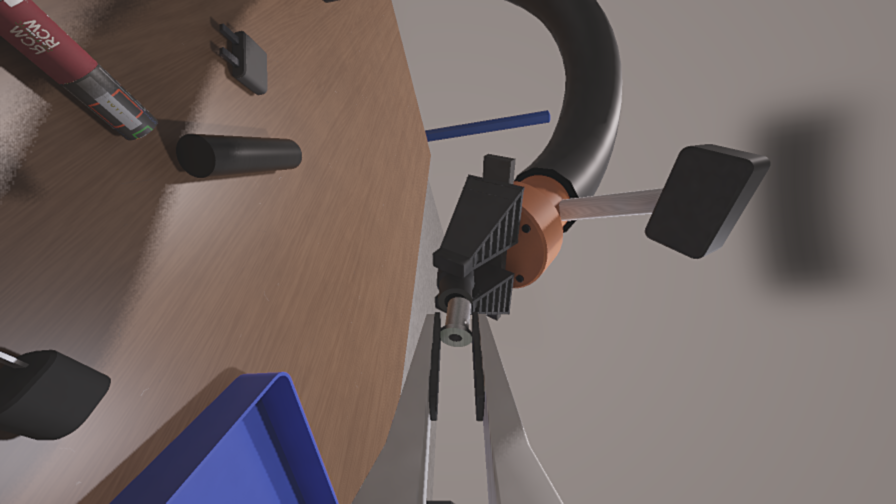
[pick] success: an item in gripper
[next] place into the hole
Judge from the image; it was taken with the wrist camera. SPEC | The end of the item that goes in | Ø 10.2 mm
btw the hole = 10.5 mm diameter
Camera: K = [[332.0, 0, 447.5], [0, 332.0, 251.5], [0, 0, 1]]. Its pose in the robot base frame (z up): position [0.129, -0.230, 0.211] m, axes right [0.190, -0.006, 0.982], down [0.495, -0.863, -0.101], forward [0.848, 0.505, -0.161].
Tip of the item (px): [459, 304]
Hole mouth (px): [455, 301]
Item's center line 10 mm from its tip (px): [457, 323]
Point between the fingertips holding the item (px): [456, 323]
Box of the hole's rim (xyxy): [444, 293, 466, 309]
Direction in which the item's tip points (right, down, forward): [0.13, -0.67, 0.73]
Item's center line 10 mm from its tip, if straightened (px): [459, 320]
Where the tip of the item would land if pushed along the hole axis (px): [459, 295]
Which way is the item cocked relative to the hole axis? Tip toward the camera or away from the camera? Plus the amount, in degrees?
9° toward
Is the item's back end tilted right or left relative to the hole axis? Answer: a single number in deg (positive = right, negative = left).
-7
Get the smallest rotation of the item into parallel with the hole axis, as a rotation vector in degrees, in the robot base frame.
[-7, 3, -8]
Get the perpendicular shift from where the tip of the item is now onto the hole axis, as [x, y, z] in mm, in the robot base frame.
[3.3, -1.8, -2.5]
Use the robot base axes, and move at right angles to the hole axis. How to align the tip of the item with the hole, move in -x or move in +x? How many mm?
3 mm +x
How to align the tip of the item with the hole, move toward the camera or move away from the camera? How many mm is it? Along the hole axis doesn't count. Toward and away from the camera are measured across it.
4 mm away
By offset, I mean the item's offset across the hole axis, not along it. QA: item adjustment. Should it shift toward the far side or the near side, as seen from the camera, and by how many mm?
Far side, 4 mm
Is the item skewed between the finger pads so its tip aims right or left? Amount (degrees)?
6° right
